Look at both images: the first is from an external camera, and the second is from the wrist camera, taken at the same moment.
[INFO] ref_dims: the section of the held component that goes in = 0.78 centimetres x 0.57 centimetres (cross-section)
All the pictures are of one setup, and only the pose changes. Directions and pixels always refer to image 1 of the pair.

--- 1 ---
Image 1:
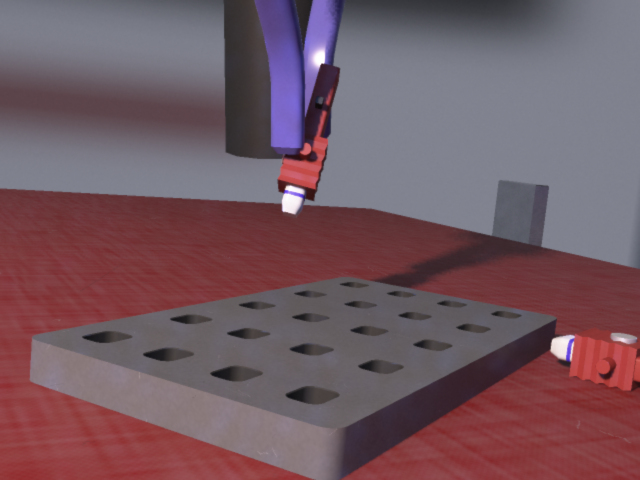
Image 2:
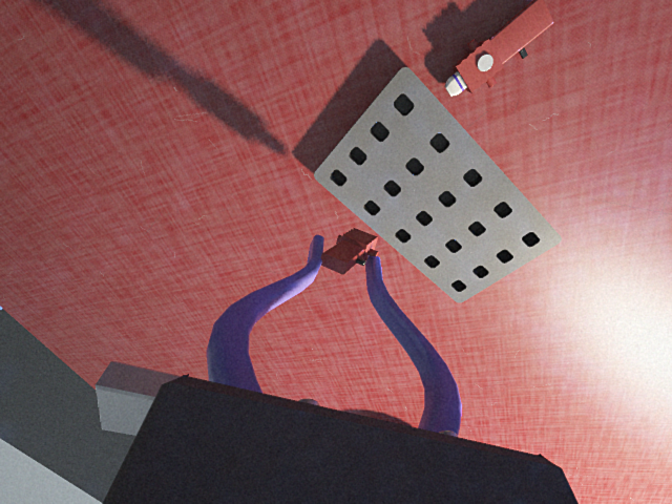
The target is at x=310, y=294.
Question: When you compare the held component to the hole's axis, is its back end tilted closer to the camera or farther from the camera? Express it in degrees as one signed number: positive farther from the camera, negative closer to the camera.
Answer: 18

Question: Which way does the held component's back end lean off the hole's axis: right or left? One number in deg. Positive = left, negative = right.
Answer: -10

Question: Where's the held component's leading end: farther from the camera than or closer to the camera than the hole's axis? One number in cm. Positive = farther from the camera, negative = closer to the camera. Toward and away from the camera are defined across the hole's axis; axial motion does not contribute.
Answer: -0.05
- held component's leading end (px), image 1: x=289, y=214
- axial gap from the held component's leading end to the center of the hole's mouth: 2.15 cm

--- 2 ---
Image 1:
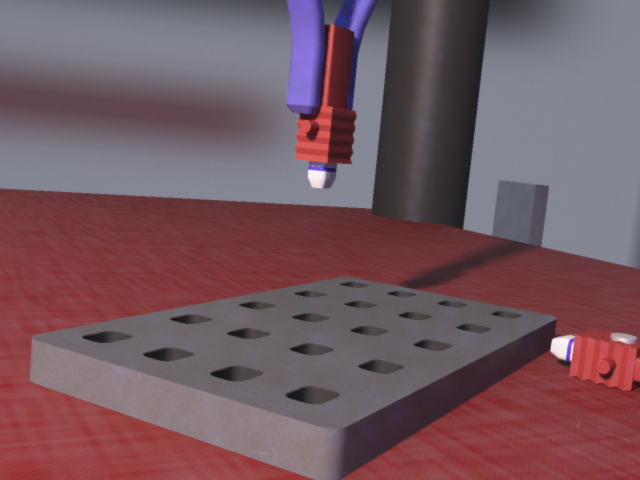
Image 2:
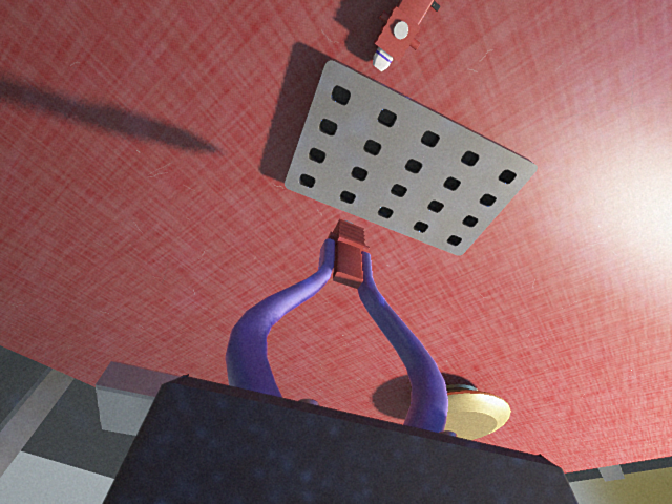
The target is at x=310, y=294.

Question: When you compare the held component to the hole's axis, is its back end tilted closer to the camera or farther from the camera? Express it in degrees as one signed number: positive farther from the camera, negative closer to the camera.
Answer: 0

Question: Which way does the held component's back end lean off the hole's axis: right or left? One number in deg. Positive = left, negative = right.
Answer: 0

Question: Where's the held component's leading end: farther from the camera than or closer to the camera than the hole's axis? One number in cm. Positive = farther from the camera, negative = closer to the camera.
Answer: 0.00
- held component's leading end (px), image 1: x=320, y=187
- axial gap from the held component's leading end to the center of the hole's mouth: 2.97 cm

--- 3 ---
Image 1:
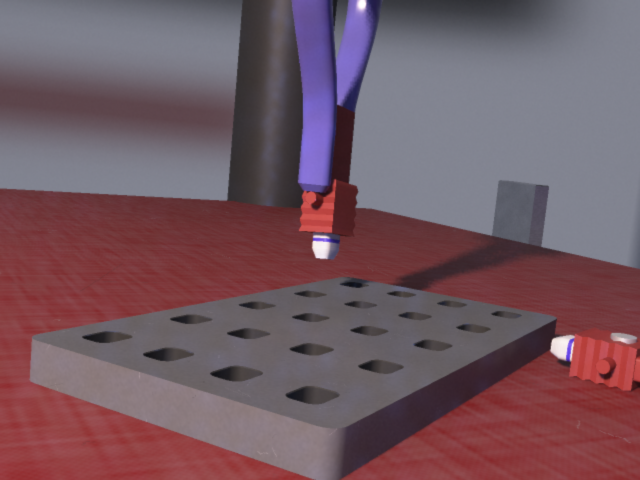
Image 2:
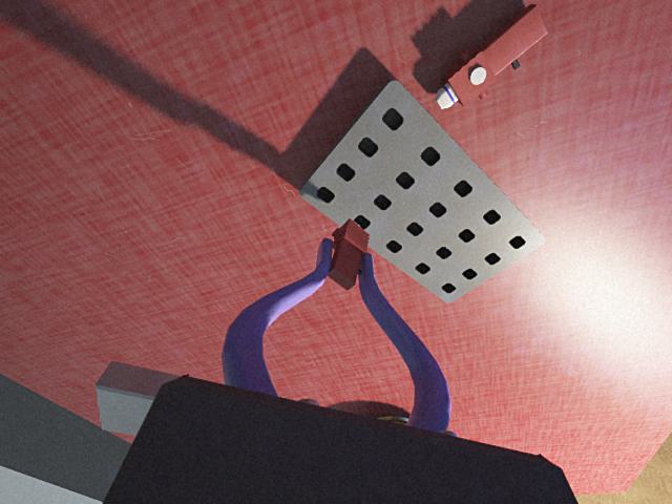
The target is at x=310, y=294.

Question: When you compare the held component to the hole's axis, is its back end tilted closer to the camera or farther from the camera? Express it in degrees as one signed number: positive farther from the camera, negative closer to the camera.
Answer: 9

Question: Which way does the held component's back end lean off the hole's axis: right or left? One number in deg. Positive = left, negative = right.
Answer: 0

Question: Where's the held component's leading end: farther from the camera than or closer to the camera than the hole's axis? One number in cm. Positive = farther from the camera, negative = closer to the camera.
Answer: 0.46
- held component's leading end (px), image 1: x=324, y=258
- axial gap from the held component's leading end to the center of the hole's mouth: 0.96 cm

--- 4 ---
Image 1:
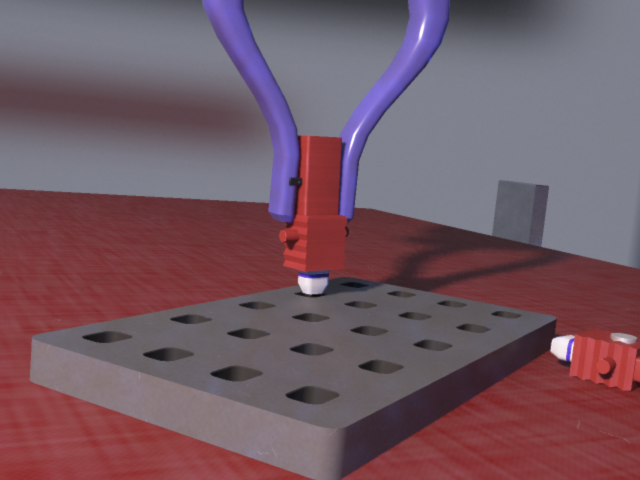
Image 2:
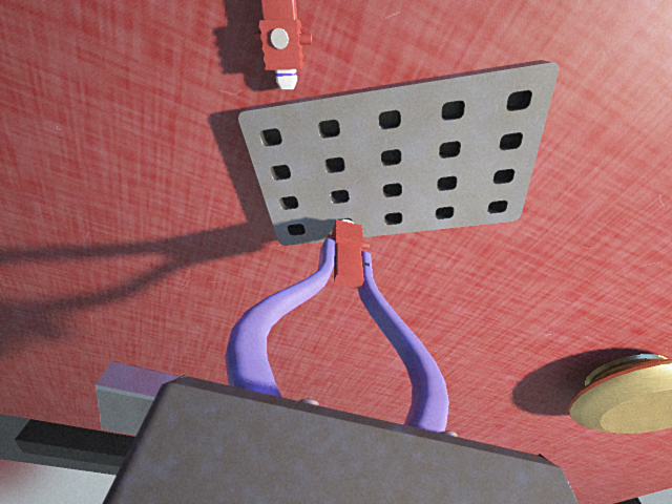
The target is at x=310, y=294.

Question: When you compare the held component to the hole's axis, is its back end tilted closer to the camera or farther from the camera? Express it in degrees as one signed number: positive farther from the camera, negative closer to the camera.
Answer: 0

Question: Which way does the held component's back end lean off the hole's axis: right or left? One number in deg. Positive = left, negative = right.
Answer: 3

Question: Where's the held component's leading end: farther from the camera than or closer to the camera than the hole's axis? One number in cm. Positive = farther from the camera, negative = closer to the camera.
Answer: -0.18
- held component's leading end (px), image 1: x=312, y=292
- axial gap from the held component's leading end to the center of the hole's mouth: 0.08 cm

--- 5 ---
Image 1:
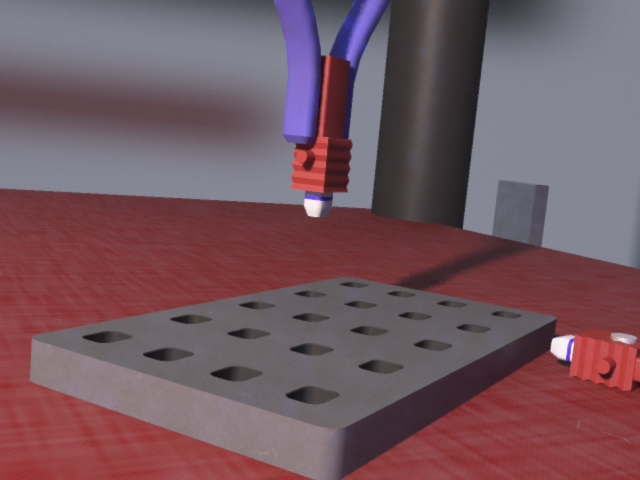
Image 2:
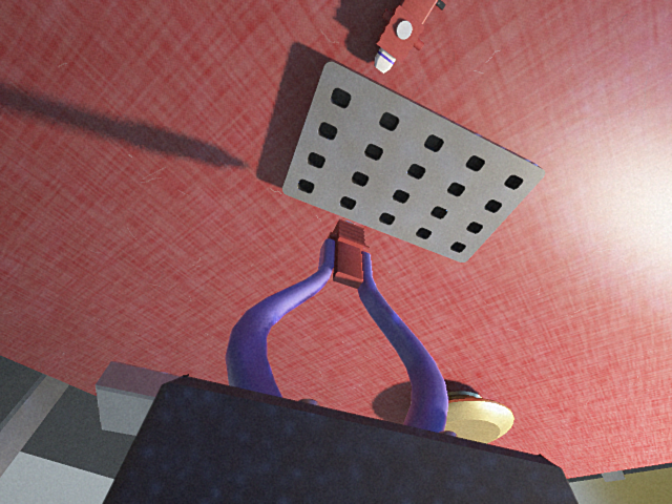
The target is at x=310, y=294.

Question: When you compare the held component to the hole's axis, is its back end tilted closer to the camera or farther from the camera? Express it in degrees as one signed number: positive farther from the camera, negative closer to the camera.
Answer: 0

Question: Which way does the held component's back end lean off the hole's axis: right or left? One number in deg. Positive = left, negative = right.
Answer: 0

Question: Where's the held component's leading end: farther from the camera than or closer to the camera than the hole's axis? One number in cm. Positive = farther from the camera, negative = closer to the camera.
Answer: 0.02
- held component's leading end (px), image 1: x=317, y=216
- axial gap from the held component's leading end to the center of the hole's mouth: 2.18 cm

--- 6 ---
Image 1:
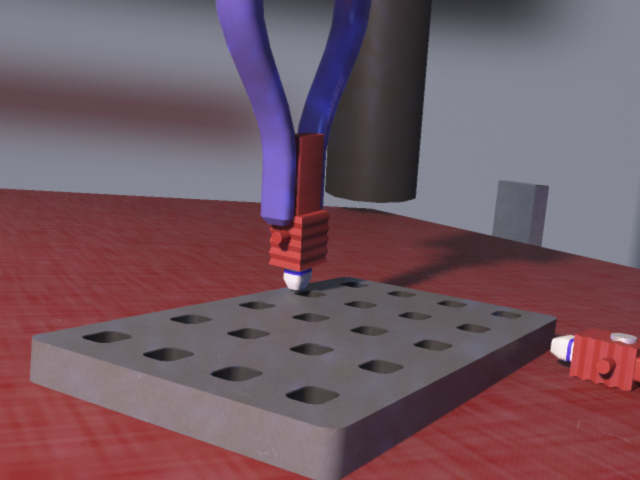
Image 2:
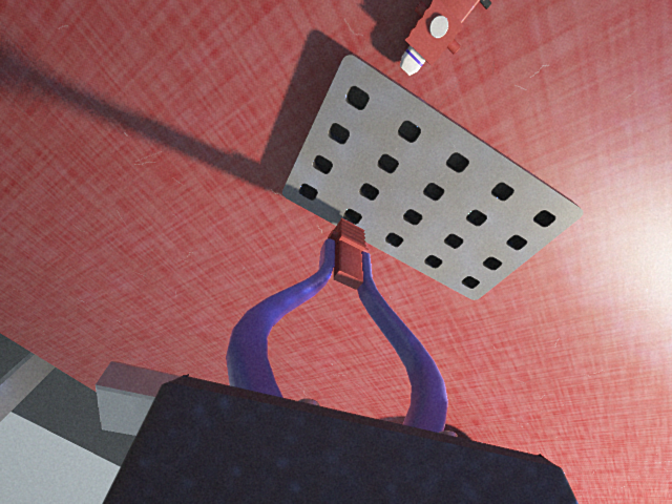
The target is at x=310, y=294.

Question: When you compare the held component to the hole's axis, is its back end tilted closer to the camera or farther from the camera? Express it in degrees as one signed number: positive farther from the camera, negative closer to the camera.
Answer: -7

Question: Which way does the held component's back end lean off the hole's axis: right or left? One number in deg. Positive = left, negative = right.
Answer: 2

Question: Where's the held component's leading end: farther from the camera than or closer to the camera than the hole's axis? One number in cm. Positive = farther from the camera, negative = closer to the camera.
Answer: 0.24
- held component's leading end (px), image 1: x=297, y=287
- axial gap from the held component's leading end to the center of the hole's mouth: 0.11 cm
